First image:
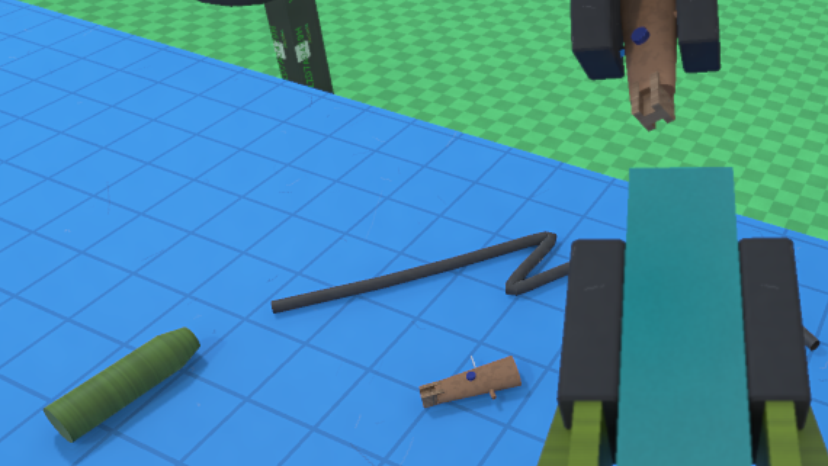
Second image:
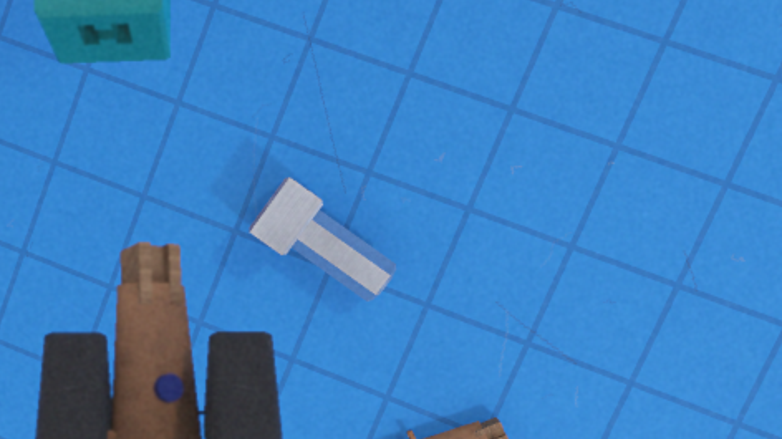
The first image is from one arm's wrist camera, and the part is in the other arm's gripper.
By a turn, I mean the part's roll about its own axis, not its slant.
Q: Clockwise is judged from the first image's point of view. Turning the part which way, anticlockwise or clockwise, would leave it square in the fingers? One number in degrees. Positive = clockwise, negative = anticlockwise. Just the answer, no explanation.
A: 26.2

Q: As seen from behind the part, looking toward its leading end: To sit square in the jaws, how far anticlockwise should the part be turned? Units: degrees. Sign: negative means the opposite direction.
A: 26.2

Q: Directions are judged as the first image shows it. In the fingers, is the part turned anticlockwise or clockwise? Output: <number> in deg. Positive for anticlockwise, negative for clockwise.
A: 26.2

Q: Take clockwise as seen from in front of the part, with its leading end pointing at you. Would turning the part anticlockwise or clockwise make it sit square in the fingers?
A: Clockwise
